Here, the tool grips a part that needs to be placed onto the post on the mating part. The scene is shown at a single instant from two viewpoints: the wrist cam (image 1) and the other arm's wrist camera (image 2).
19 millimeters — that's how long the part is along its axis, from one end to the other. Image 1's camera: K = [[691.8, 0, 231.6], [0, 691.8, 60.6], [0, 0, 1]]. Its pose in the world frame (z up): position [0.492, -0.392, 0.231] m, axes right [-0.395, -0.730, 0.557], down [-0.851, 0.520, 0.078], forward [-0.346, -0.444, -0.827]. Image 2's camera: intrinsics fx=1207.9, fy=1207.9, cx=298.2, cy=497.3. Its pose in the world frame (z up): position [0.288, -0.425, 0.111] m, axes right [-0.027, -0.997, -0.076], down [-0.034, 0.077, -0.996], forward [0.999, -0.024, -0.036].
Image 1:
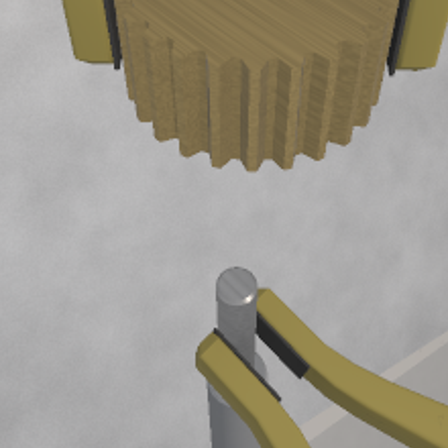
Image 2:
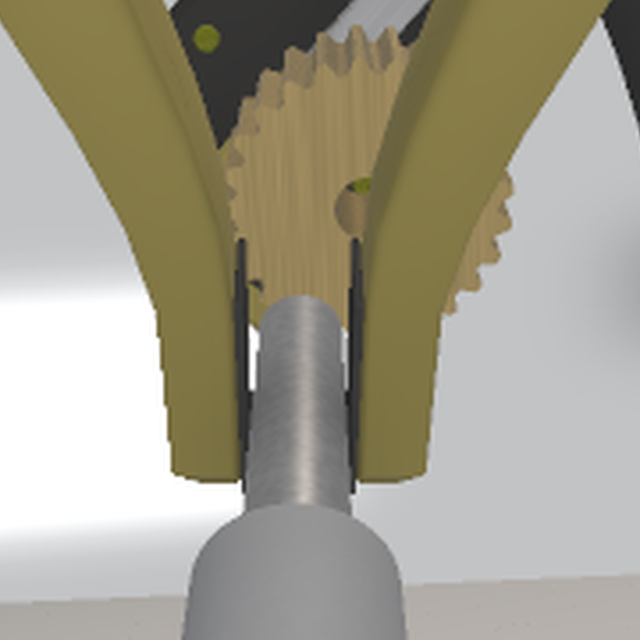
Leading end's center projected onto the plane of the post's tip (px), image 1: [249, 242]
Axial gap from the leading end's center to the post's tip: 4.88 cm
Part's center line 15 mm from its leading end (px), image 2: [363, 174]
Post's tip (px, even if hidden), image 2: [300, 331]
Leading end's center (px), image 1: [252, 71]

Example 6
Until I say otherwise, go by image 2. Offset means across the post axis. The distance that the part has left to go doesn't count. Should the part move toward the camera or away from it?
toward
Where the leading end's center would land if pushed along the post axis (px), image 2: [385, 373]
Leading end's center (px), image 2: [366, 209]
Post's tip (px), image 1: [236, 284]
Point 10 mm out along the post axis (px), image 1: [236, 256]
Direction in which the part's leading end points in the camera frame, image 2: [-0.01, 0.54, -0.84]
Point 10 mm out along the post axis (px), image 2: [301, 291]
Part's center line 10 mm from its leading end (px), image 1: [254, 22]

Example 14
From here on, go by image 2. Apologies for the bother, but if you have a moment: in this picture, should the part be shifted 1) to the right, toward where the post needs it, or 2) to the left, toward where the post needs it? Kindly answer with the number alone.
2
